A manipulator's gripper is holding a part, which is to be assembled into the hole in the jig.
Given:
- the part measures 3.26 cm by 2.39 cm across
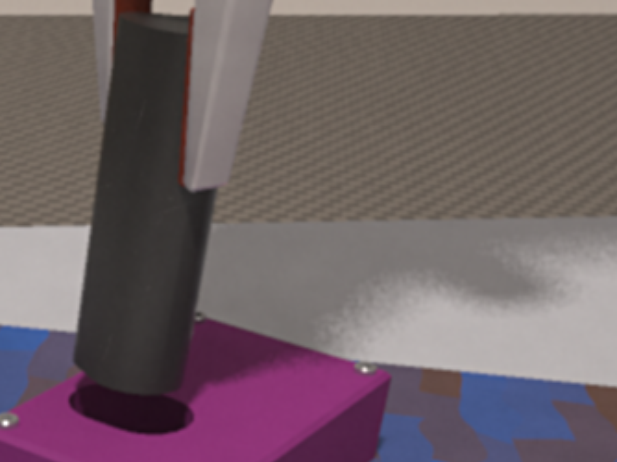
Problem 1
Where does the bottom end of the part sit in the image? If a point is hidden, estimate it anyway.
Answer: (127, 370)
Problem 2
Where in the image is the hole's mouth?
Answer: (130, 407)
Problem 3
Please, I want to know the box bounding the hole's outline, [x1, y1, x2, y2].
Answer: [68, 382, 194, 434]
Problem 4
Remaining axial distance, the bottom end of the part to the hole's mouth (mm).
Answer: 9.1 mm
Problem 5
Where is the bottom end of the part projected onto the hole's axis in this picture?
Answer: (134, 374)
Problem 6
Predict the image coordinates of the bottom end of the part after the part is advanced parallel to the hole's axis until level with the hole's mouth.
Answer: (124, 404)
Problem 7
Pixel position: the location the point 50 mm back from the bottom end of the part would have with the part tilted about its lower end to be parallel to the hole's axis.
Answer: (147, 166)
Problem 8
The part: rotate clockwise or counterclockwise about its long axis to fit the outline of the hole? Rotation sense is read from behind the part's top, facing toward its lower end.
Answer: Counterclockwise
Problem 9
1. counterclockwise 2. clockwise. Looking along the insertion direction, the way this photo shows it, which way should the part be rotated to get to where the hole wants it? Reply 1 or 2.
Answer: 1
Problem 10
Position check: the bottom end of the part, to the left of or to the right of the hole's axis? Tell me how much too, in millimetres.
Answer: Left, 1.8 mm
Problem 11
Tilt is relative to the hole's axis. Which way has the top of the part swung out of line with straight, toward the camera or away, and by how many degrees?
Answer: Away from the camera, 5°
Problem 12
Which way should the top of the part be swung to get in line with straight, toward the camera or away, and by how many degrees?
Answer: Toward the camera, 5°
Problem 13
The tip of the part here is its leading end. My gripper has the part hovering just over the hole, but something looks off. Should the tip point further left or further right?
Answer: Further right.
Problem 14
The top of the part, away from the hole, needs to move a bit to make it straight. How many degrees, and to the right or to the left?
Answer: 3° to the left
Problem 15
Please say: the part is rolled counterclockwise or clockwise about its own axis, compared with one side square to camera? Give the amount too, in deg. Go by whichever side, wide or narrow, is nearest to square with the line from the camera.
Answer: Counterclockwise, 29°
